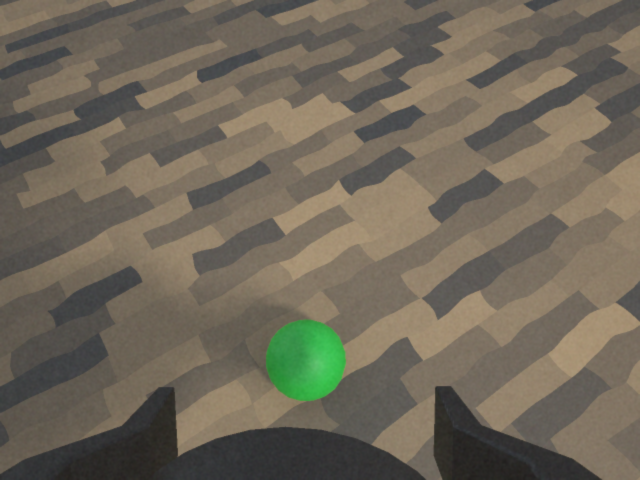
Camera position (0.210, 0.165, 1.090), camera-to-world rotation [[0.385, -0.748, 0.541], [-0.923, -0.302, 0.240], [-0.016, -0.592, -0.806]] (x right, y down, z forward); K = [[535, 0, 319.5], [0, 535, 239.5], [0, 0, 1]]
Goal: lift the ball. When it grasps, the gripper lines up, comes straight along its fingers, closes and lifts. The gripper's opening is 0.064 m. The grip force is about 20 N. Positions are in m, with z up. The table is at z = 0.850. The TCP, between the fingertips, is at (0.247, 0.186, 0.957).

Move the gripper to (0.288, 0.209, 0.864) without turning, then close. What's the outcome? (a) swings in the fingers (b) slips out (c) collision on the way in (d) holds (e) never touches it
d

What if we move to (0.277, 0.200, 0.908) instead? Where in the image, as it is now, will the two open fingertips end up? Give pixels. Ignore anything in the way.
(219, 372) and (398, 371)

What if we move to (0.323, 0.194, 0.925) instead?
(285, 253) and (456, 252)

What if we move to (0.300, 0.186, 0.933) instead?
(276, 298) and (465, 297)
